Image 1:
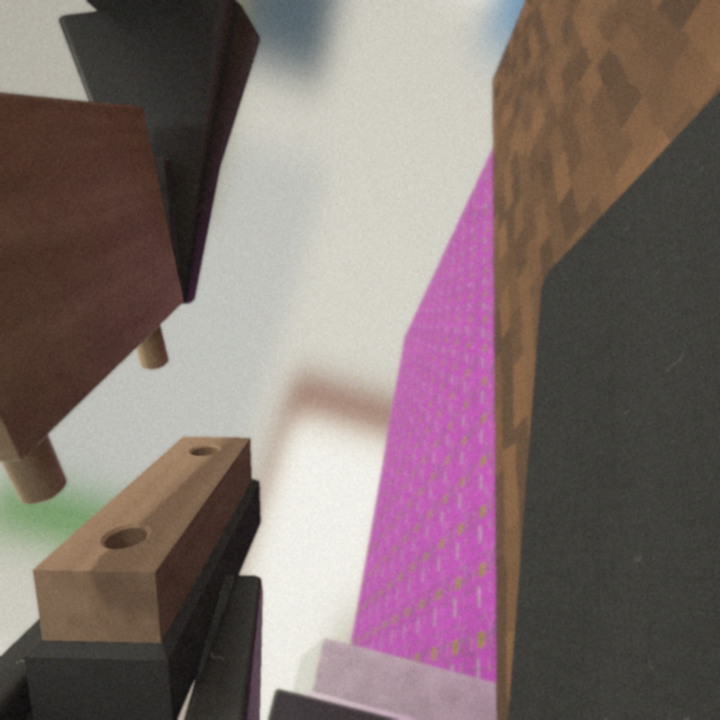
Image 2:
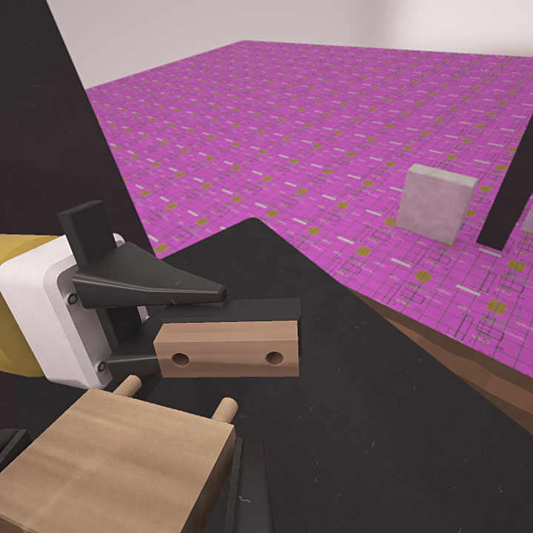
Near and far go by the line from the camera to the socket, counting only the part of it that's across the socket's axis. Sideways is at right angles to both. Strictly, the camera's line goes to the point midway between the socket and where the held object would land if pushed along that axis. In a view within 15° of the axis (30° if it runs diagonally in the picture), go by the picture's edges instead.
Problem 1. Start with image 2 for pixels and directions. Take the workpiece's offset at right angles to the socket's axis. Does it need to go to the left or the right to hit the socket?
right
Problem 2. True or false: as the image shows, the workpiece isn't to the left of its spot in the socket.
False
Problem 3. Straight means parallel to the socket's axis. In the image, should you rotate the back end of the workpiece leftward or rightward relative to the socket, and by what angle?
Rightward, 16°
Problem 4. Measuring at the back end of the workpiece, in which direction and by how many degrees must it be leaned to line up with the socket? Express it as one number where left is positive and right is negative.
-16°
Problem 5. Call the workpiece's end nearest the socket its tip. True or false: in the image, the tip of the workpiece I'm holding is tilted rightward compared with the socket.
True
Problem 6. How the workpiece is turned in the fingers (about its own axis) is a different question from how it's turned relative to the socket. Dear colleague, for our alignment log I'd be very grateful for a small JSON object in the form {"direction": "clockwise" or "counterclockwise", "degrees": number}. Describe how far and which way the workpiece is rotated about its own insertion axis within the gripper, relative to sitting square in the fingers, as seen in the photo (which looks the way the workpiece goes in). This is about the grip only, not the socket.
{"direction": "counterclockwise", "degrees": 6}
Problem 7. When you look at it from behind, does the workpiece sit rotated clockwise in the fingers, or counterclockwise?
counterclockwise
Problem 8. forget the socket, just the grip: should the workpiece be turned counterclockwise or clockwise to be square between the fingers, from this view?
clockwise
